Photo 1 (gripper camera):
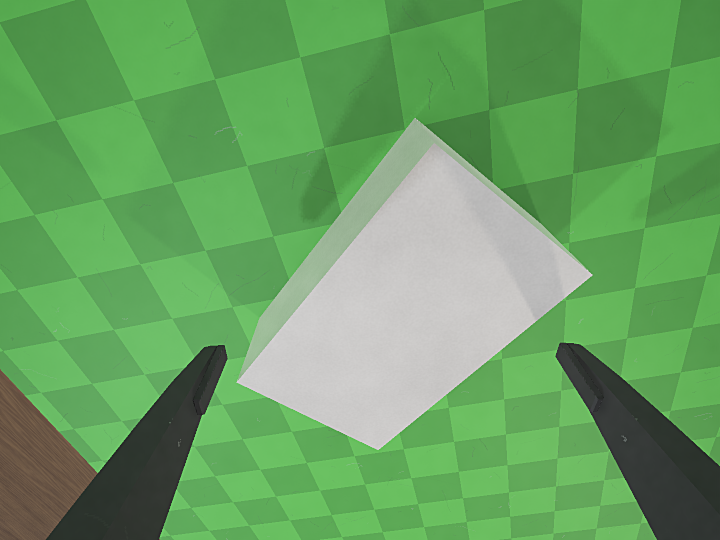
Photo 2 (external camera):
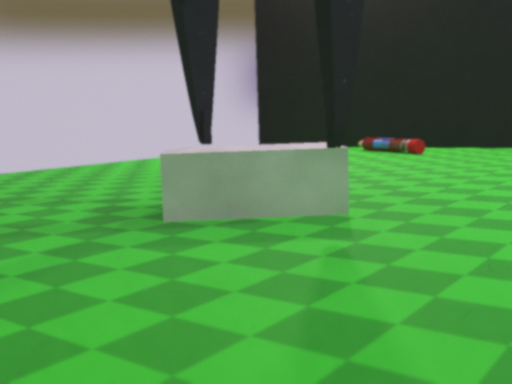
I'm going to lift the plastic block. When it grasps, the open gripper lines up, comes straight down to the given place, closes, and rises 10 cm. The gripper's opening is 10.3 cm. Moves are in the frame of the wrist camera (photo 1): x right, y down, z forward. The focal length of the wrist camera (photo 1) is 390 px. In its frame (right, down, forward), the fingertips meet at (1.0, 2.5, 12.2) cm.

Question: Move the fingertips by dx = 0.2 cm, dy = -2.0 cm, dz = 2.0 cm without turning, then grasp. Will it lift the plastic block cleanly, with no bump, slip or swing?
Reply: Yes
